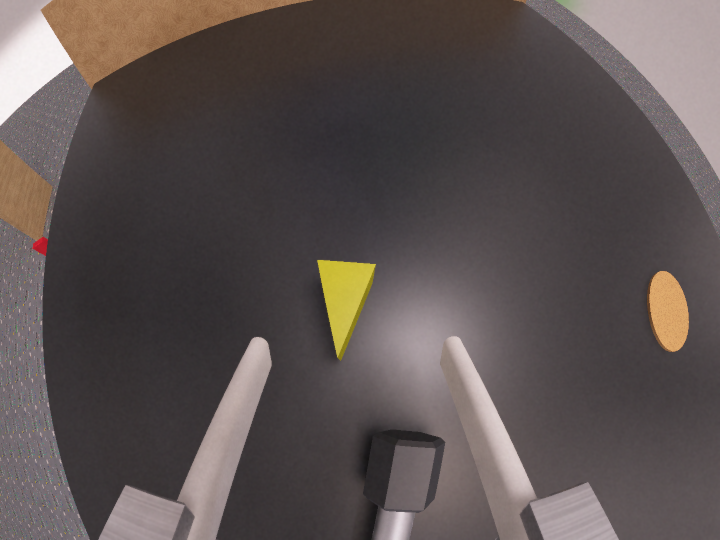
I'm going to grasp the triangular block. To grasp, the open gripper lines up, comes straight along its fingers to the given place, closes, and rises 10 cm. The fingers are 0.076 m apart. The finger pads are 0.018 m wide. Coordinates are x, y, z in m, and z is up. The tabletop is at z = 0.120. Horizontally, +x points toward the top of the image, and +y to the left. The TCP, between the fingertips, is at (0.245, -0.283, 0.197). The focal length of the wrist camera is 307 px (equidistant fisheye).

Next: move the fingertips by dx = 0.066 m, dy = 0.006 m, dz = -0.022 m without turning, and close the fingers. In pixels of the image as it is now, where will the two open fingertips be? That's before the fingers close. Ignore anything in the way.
(280, 238) and (412, 238)

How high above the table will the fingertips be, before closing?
0.055 m

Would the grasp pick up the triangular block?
No.

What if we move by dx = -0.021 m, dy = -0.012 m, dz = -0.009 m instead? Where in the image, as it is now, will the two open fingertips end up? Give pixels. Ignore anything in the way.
(300, 399) and (461, 395)

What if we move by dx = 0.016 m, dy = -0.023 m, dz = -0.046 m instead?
(329, 332) and (455, 329)

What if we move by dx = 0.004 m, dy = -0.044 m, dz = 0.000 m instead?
(370, 346) and (524, 338)

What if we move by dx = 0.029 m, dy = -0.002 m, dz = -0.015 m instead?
(285, 299) and (433, 298)
